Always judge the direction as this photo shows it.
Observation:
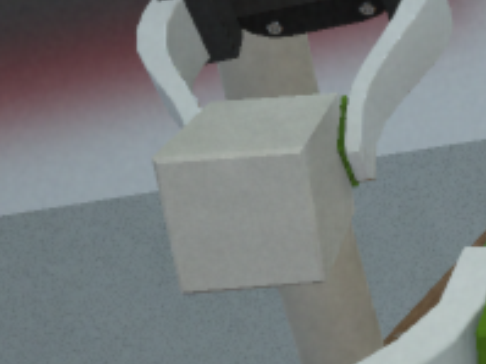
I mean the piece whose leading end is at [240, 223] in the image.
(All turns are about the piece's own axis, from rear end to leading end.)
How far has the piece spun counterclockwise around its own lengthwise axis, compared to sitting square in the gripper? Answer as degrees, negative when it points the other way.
-8
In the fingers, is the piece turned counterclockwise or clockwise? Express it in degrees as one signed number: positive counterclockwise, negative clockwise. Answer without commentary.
-8
